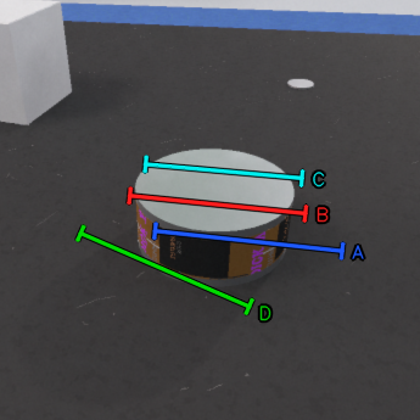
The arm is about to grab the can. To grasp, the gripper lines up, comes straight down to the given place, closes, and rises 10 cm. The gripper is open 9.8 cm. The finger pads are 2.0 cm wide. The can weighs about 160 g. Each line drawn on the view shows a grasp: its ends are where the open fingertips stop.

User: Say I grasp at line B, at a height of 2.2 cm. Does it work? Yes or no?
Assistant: Yes
